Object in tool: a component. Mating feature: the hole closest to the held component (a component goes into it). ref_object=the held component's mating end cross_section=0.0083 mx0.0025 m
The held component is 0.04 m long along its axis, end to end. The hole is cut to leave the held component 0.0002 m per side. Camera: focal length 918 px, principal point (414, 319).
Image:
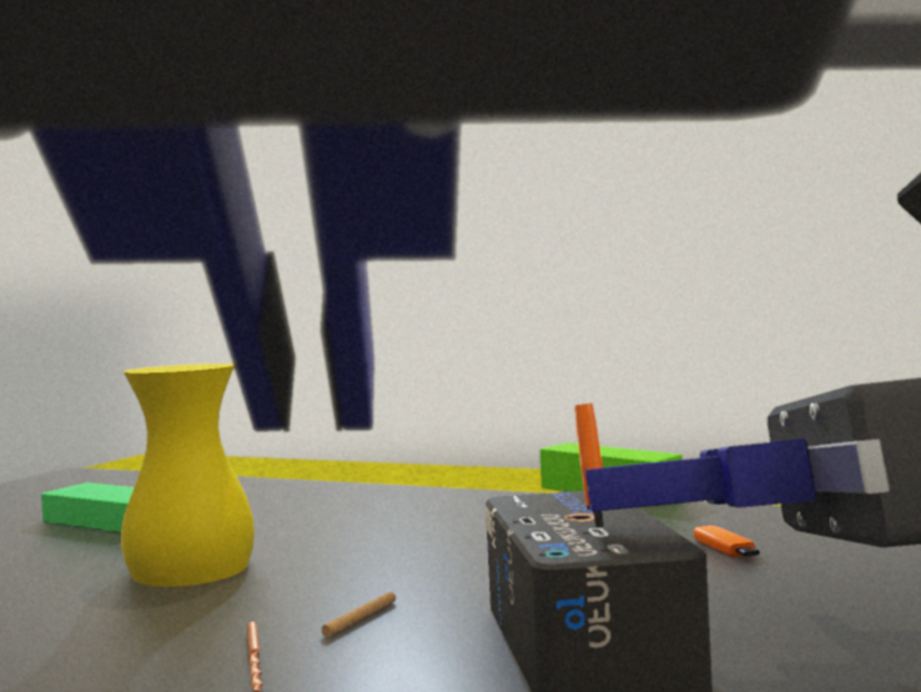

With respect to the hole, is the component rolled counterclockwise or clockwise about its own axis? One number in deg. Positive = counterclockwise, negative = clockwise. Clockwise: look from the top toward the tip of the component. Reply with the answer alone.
-11
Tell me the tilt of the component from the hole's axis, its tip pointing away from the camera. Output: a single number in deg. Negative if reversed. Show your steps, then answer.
If it were straight, the component would be seen about 76° from end-on
It's seen about 87° from end-on
Its top leans 87 - 76 = 11° away from the camera, so its tip points towards the camera
Answer: -11
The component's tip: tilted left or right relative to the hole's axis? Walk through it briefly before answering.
Tip at (599, 526)
30 mm back along its center line: (587, 434)
If it were straight, that would be at (595, 434)
The difference has a component of 8.2 px left
At about 3.11 px/mm, that's 8.2 / 3.11 = 2.6 mm
Its top leans asin(2.6 / 30) = 5° that way, so its tip points right
Answer: Right
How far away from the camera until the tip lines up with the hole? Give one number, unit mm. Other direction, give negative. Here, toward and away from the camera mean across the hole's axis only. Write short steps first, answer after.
Tip at (599, 526), hole at (598, 532)
Gap along the axis ≈ 3.0 mm
Pushed straight in, it lands at (600, 536)
Its miss has a component of 3.7 px towards the camera
Scale that way ≈ 0.79 px/mm
Offset = 3.7 / 0.79 = 4.7 mm
Answer: +4.7
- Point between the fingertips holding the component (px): (586, 490)
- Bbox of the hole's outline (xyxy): [591, 529, 605, 535]
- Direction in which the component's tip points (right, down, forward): [0.10, 0.98, -0.18]
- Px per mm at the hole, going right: 3.1
